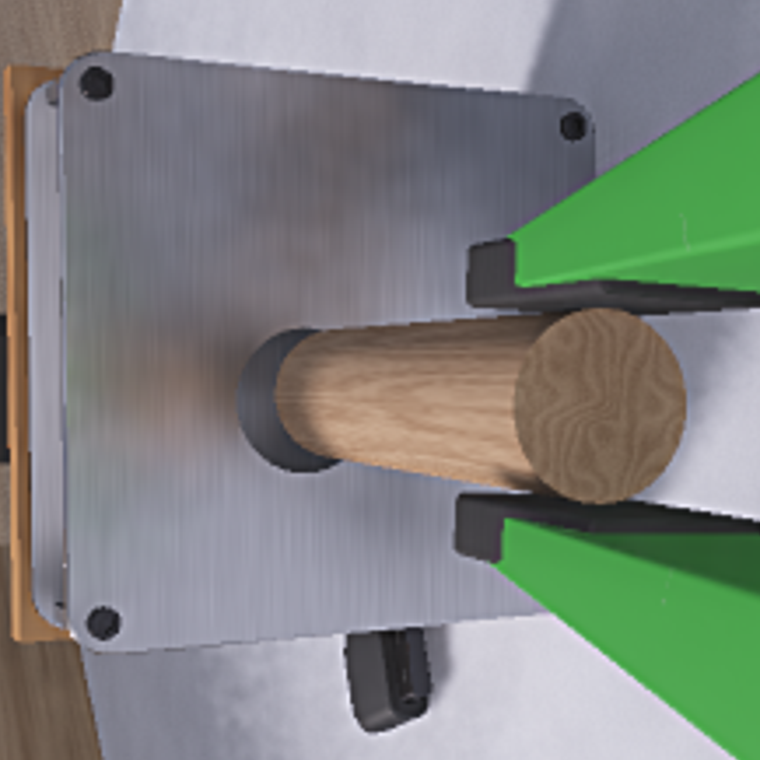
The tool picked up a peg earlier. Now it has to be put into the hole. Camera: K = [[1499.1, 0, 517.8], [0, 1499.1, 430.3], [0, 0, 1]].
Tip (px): x=338, y=393
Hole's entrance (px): x=306, y=400
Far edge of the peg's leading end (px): x=398, y=397
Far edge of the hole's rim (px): x=373, y=404
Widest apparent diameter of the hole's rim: 145 px
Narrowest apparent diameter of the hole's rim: 136 px
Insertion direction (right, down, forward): [-0.49, -0.04, 0.87]
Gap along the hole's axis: 8.0 mm
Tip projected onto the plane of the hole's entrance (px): x=320, y=392
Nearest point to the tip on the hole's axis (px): x=324, y=402
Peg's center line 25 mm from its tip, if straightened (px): x=401, y=397
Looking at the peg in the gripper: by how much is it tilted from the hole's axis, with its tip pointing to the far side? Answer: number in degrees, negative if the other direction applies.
5
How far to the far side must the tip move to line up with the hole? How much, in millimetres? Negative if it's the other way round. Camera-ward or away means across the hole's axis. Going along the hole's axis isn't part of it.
-2.4
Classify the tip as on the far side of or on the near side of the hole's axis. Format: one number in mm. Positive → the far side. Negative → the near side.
2.4
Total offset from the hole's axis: 2.8 mm
